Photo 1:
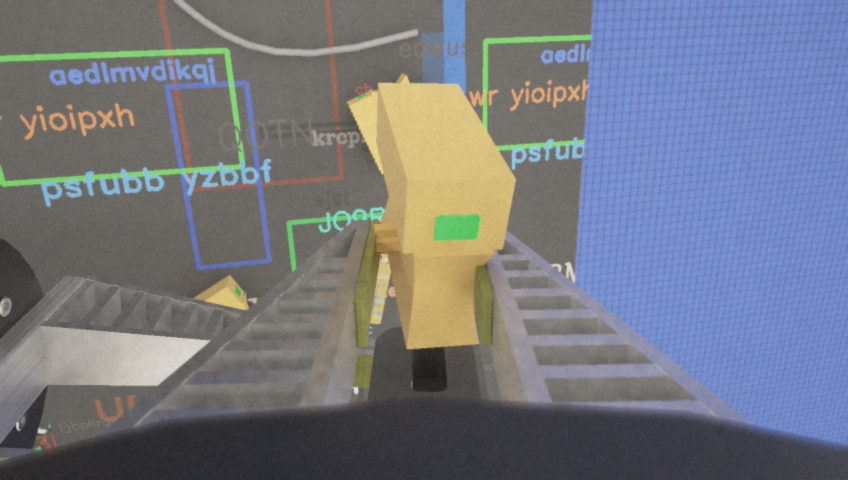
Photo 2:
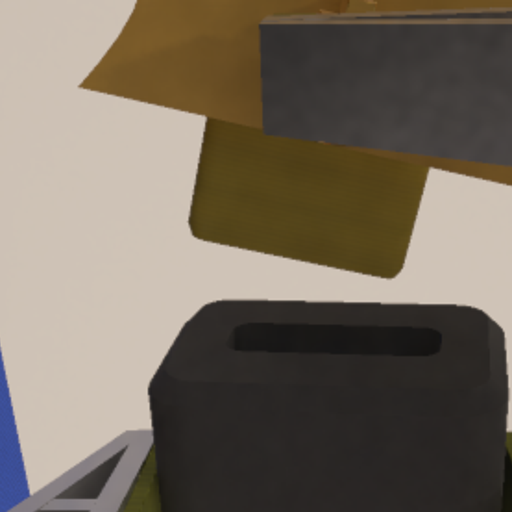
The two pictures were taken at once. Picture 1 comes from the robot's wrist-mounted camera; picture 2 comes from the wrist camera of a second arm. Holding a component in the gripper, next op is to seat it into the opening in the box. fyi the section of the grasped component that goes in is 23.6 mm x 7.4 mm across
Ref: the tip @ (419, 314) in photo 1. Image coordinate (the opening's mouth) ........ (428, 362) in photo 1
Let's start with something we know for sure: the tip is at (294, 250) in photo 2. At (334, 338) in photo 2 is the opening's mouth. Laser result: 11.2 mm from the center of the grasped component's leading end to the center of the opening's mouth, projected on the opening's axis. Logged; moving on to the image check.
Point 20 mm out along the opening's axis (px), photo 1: (427, 289)
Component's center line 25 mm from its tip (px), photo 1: (427, 231)
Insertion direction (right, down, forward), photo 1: [0.01, 0.93, 0.36]
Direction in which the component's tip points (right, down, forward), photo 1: [-0.07, 0.82, 0.57]
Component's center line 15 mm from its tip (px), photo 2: (325, 111)
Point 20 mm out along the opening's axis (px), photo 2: (331, 165)
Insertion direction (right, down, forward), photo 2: [0.02, 0.88, 0.48]
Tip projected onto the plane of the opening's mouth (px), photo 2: (297, 345)
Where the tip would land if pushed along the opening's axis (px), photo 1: (420, 353)

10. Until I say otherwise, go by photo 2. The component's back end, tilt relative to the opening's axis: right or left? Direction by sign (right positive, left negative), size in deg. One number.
+14.2

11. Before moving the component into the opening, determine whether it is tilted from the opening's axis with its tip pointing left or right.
Left

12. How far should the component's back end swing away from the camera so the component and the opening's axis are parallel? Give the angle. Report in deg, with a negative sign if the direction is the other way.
-3.2

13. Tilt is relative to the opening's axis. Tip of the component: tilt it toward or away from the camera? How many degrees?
Away, 3.2°

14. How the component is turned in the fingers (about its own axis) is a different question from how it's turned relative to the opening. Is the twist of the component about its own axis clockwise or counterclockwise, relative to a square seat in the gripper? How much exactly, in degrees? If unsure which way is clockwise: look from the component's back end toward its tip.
9.3° counterclockwise

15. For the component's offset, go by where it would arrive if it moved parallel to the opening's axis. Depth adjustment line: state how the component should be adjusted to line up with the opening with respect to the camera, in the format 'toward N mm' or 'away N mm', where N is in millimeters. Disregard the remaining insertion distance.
away 1.6 mm

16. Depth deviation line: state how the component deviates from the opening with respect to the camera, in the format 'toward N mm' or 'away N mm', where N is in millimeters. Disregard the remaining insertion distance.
toward 1.6 mm

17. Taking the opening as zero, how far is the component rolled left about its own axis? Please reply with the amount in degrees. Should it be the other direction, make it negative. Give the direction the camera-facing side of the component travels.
-9.9

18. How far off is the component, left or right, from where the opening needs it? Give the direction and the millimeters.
4.2 mm left

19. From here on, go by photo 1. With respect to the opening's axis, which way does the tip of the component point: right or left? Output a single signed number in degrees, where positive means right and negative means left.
-5.0

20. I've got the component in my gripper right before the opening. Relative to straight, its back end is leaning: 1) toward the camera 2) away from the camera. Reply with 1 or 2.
1
